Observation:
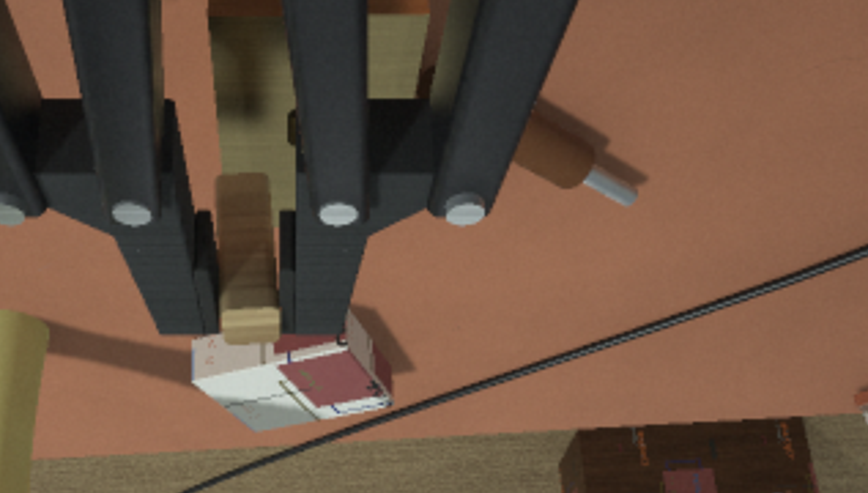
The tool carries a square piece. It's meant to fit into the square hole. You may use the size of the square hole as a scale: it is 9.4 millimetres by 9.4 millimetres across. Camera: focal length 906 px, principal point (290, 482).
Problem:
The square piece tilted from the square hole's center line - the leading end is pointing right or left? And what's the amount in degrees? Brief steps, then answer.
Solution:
Leading end at (242, 192)
20 mm back along its center line: (249, 286)
If it were straight, that would be at (243, 296)
The difference has a component of 6.4 px right
At about 6.24 px/mm, that's 6.4 / 6.24 = 1.0 mm
Its rear end leans asin(1.0 / 20) = 3° that way, so its leading end points left
Final answer: 3° left

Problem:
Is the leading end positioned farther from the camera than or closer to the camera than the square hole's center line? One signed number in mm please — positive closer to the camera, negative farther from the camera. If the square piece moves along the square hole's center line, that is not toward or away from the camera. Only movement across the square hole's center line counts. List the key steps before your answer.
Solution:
Leading end at (242, 192), square hole at (315, 127)
Gap along the axis ≈ 8.7 mm
Pushed straight in, it lands at (242, 150)
Its miss has a component of 20.4 px farther from the camera
Scale that way ≈ 4.06 px/mm
Offset = 20.4 / 4.06 = 5.0 mm
Final answer: -5.0

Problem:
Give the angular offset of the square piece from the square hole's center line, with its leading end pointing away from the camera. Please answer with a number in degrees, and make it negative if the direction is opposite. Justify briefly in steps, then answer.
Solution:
Leading end at (242, 192)
20 mm back along its center line: (249, 286)
If it were straight, that would be at (243, 296)
The difference has a component of 8.6 px closer to the camera
At about 3.32 px/mm, that's 8.6 / 3.32 = 2.6 mm
Its rear end leans asin(2.6 / 20) = 7° that way, so its leading end points farther from the camera
Final answer: 7

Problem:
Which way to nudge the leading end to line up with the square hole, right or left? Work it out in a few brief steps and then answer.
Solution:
Leading end at (242, 192), square hole at (315, 127)
Gap along the axis ≈ 8.7 mm
Pushed straight in, it lands at (242, 150)
Its miss has a component of 73.9 px left
Scale that way ≈ 5.9 px/mm
Offset = 73.9 / 5.9 = 12.5 mm
Final answer: Right

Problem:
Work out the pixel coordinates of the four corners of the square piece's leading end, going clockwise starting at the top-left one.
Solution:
(213, 173), (268, 170), (270, 210), (217, 213)

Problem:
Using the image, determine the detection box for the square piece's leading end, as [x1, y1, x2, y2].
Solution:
[213, 170, 270, 213]

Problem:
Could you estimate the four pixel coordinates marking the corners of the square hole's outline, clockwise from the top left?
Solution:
(287, 108), (345, 107), (341, 146), (287, 147)

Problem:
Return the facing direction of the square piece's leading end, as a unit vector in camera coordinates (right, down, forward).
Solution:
[-0.07, -0.89, 0.45]
